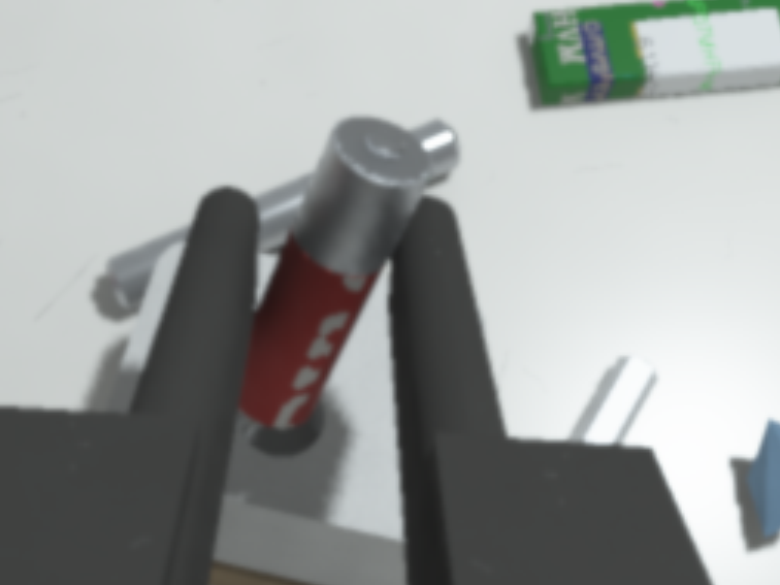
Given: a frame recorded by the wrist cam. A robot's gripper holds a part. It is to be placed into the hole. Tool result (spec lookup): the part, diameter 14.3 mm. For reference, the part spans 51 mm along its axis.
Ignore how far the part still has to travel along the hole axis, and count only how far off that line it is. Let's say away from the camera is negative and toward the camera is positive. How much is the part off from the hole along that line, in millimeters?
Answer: +5.7 mm
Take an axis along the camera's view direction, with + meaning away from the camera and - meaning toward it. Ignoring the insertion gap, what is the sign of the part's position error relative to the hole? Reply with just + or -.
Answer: -
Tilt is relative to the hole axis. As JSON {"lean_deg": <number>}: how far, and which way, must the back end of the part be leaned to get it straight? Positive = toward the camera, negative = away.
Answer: {"lean_deg": 15}
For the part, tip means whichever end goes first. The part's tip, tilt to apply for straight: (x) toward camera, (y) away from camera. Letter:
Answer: y
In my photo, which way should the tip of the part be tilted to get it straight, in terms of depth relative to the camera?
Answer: Away from the camera
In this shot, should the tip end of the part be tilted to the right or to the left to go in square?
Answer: It should be tilted to the right.
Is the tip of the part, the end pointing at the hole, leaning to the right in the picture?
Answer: No
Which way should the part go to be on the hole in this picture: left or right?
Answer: right
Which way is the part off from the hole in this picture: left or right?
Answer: left
